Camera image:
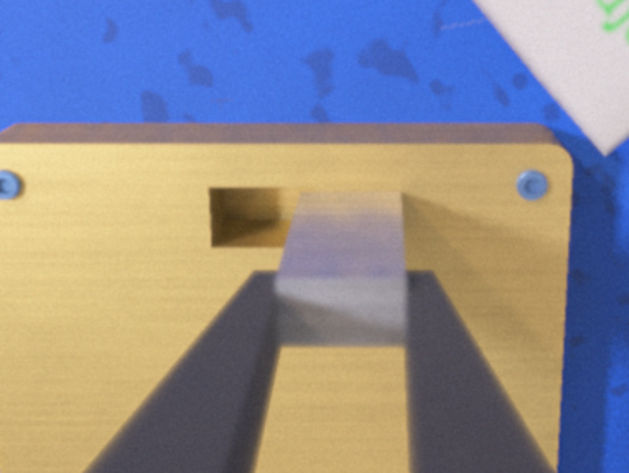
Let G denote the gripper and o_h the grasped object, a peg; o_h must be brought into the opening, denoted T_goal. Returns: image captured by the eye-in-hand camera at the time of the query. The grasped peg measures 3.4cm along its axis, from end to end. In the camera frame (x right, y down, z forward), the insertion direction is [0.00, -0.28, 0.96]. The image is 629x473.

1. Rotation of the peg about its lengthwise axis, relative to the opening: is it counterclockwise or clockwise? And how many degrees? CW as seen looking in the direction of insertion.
0 degrees
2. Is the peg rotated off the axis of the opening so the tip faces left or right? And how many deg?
0 degrees
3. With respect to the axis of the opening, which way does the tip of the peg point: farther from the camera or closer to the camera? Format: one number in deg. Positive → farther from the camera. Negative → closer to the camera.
-1
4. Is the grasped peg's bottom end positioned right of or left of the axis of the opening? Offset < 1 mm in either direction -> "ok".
Right
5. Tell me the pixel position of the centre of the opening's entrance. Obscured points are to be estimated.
(262, 217)
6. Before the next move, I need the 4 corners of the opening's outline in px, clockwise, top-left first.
(208, 186), (315, 187), (316, 247), (211, 247)
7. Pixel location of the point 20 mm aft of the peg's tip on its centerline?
(345, 268)
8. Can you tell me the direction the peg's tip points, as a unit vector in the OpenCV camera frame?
[0.00, -0.30, 0.96]
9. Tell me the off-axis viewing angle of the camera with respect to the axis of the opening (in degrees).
18
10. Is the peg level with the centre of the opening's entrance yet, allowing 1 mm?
Yes
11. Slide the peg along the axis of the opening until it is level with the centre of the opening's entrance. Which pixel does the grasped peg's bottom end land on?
(350, 218)
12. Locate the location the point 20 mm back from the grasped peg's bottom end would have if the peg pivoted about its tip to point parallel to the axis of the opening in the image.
(345, 266)
